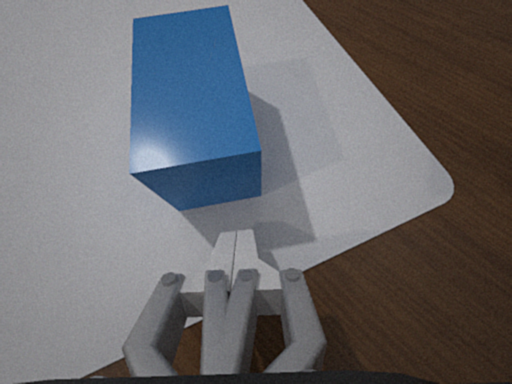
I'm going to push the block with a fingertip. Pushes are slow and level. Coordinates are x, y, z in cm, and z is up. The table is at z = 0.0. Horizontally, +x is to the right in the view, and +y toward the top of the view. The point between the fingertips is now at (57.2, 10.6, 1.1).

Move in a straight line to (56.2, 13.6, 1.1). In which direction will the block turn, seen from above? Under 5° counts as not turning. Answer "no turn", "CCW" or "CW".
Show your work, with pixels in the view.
The push goes from (238, 241) to (221, 180).
In the view, it goes mostly up.
The center of mass is at (202, 114). Projected to the push's height, it's at (207, 130).
The push's line passes through the center of mass.
Pushing up, through the center of mass, slides it with almost no turn.
Answer: no turn

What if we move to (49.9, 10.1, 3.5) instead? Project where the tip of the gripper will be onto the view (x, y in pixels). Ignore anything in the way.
(25, 246)
